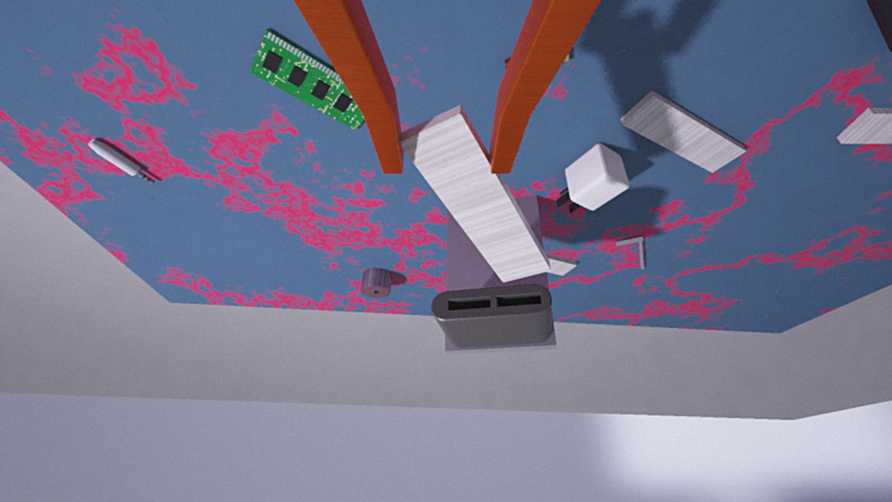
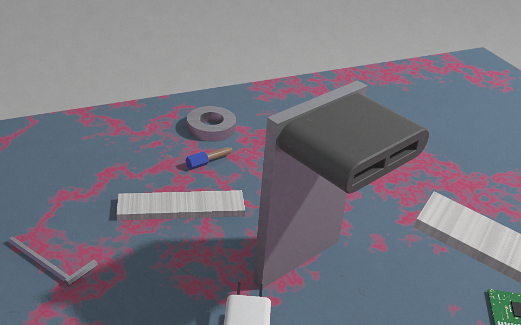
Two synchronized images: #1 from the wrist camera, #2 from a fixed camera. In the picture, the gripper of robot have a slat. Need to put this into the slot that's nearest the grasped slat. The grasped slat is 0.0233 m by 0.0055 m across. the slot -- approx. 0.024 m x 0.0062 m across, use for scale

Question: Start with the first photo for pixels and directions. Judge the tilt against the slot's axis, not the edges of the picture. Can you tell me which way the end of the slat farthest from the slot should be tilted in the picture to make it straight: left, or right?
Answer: Right
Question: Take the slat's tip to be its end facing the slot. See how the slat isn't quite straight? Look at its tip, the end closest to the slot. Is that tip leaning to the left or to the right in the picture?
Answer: Right
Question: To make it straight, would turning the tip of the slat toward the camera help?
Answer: No
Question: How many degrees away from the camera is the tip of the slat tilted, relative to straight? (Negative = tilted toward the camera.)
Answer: -8°
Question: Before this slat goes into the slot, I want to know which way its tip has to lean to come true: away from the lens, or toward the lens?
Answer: Away from the lens
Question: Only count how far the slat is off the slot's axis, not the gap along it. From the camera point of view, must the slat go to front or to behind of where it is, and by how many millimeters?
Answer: To behind, 3 mm
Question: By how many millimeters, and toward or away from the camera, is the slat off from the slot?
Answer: 3 mm toward the camera.
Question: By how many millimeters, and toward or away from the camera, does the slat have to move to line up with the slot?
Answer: 3 mm away from the camera.
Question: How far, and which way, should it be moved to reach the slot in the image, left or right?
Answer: 5 mm left
